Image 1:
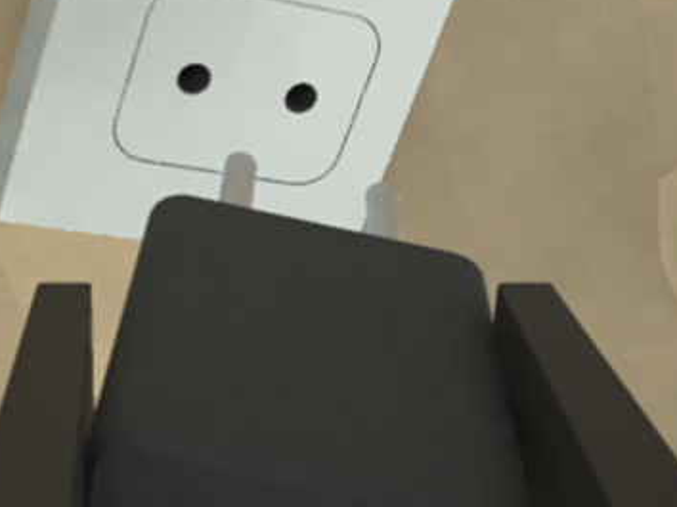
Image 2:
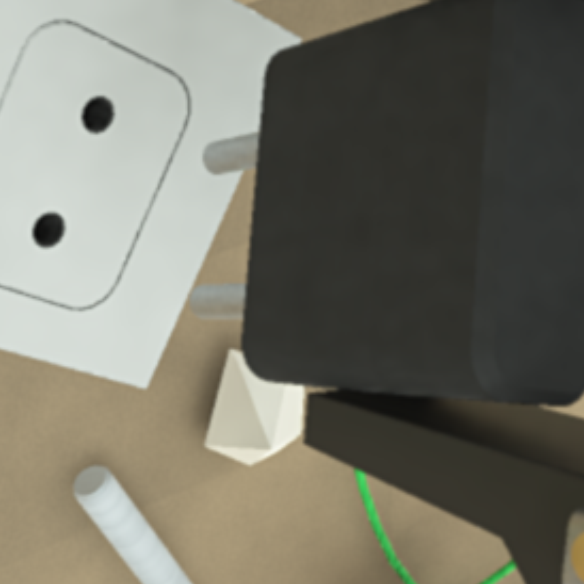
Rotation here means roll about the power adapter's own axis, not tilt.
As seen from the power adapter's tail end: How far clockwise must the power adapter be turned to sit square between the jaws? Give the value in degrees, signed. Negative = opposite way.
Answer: -7.8

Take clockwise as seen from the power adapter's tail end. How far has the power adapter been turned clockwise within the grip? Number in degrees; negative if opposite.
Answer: 7.8

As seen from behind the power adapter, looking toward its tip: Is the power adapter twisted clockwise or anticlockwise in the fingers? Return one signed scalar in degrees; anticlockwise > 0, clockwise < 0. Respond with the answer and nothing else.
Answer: -7.8
